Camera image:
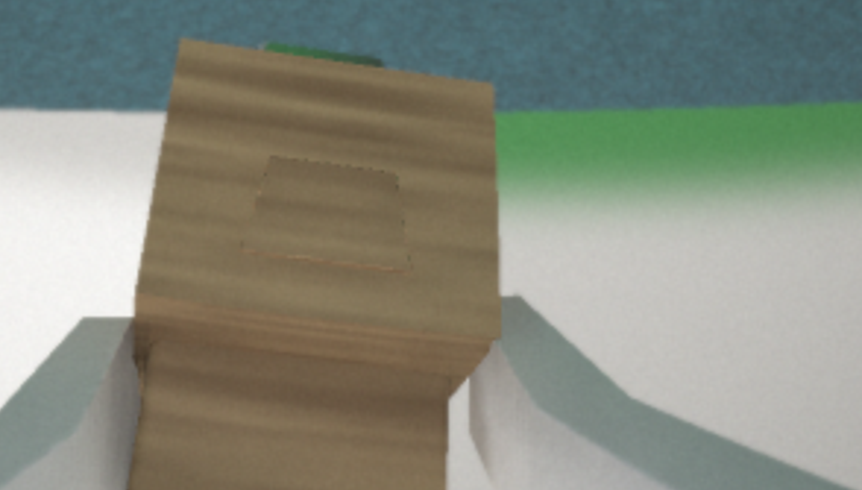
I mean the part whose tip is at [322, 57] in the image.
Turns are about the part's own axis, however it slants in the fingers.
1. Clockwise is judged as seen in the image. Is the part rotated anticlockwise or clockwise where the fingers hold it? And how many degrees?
9.6 degrees clockwise
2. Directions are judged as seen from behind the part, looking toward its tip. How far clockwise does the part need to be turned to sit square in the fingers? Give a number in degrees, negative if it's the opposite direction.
-9.6
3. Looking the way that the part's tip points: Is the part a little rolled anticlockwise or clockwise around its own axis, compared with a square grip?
Clockwise
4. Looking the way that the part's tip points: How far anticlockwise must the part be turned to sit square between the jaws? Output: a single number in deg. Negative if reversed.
9.6
